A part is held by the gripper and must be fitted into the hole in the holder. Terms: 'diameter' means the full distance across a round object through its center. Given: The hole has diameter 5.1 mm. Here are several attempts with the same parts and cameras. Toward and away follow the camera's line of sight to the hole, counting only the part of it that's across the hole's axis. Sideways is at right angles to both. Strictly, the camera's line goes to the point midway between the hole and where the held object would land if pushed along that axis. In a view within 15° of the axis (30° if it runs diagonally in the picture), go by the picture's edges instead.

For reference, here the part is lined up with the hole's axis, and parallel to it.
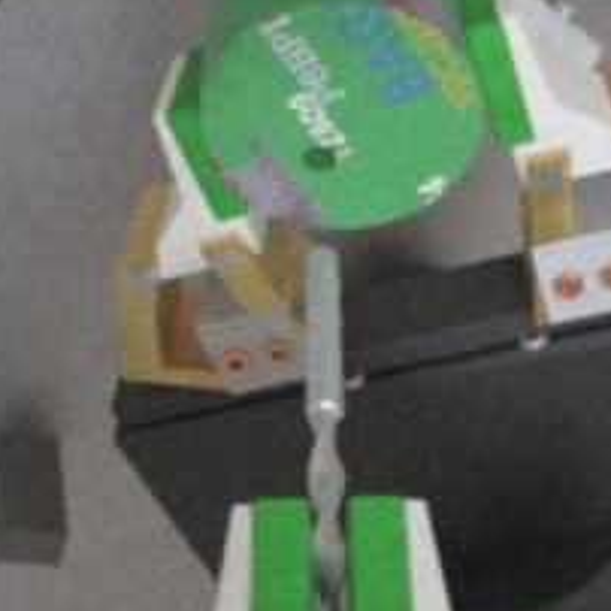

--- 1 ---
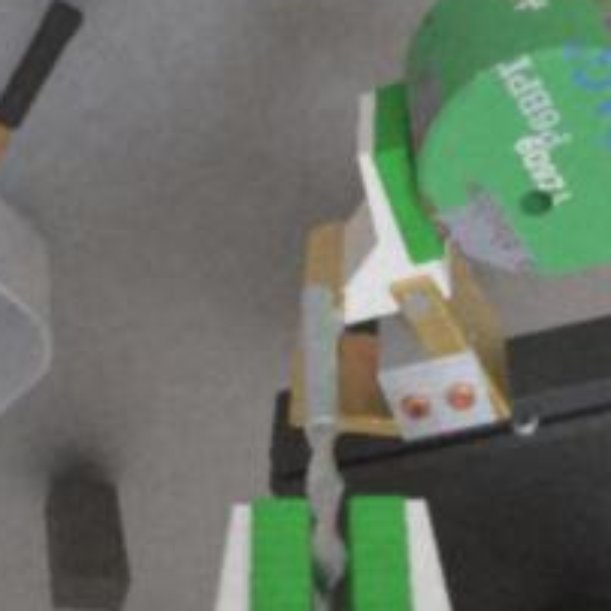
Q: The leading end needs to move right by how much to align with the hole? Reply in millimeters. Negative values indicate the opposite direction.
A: 32
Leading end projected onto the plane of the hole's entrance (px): [315, 231]
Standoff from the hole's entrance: 13 mm

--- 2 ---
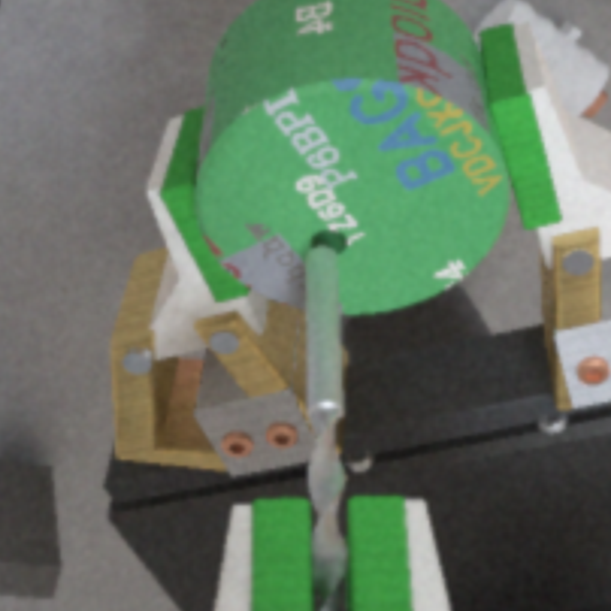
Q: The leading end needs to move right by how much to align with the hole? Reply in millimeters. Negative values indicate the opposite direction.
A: 1
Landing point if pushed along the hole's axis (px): [321, 246]
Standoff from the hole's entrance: 2 mm

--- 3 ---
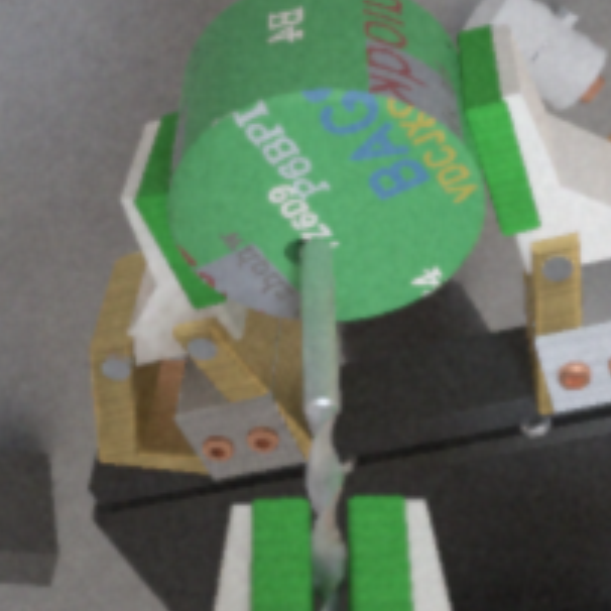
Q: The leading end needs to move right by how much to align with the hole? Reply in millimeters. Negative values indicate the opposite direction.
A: -2
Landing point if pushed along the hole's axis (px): [316, 247]
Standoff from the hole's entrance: 0 mm

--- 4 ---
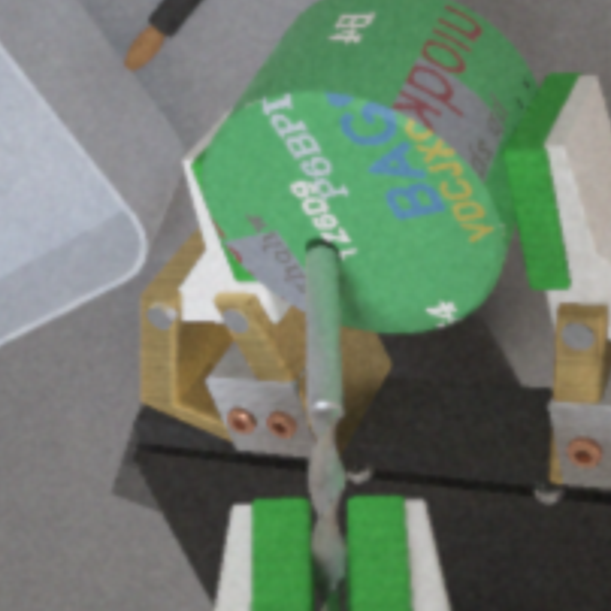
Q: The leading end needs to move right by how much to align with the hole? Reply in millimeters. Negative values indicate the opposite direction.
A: 0
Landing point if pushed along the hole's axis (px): [323, 252]
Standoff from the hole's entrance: 1 mm

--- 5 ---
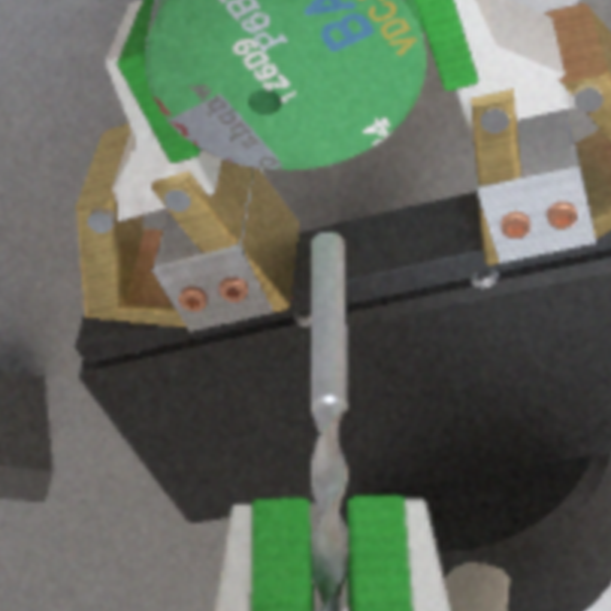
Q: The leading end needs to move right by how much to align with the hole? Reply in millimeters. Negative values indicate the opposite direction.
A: -9
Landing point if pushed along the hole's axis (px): [324, 99]
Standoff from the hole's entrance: 29 mm

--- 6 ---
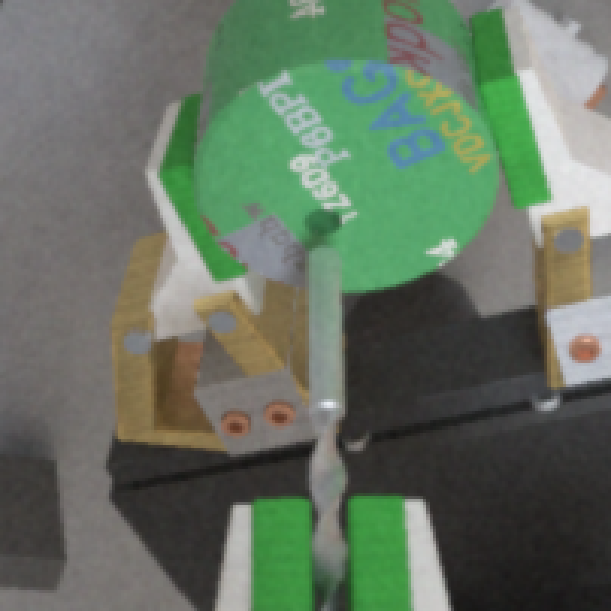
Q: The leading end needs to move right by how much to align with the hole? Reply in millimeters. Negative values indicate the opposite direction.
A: 0
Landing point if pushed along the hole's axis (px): [322, 222]
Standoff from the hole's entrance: 7 mm

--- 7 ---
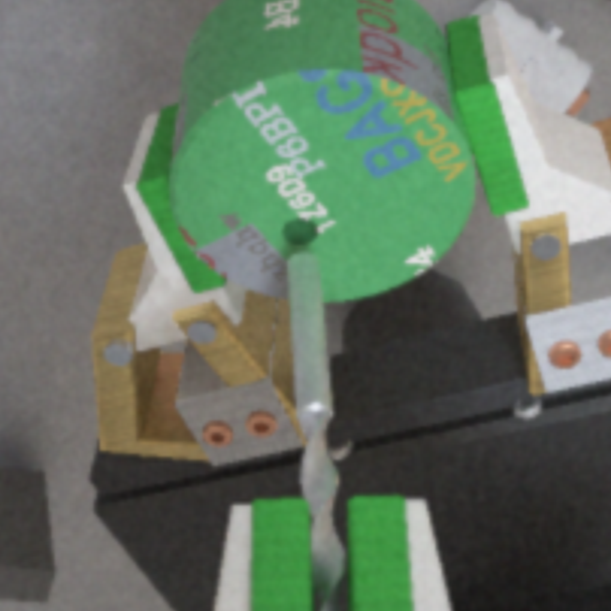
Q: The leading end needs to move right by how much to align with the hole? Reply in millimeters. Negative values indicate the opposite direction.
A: 0
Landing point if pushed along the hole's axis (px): [302, 231]
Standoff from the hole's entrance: 6 mm
